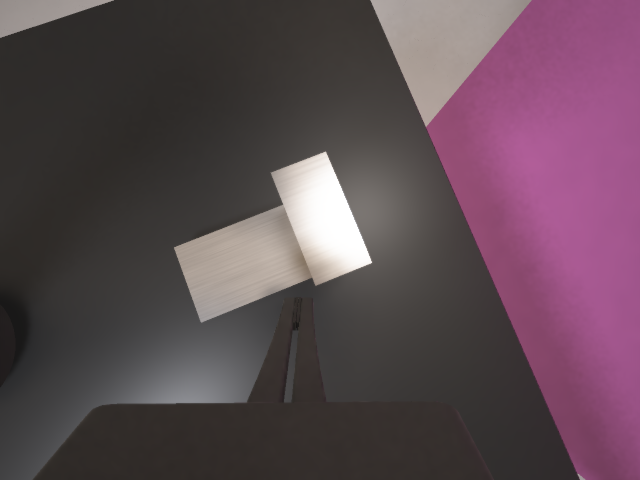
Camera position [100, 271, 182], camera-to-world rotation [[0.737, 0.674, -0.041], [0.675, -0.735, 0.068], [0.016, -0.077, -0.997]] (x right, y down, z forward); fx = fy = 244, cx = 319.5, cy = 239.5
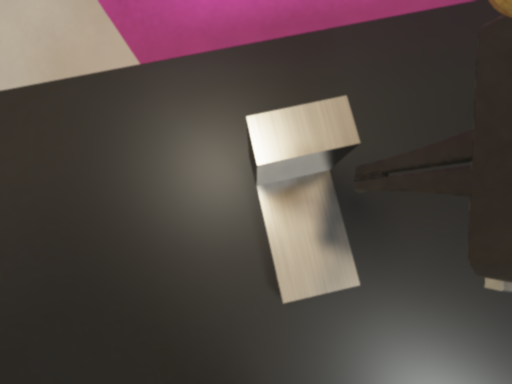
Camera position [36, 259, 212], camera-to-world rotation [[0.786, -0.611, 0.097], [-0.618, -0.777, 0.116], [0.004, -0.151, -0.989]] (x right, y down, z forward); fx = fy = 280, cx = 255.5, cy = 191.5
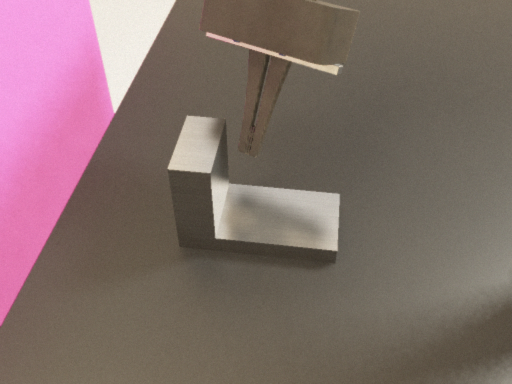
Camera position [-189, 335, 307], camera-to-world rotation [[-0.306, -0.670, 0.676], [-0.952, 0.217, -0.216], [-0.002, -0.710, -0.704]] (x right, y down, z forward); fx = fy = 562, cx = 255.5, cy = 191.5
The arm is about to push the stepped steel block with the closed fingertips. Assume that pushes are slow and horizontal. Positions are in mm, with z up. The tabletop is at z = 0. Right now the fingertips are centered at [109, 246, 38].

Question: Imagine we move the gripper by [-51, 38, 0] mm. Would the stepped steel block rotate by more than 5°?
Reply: No.

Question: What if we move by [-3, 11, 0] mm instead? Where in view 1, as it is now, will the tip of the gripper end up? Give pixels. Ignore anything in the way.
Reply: [307, 282]

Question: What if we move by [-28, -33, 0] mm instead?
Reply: [223, 310]
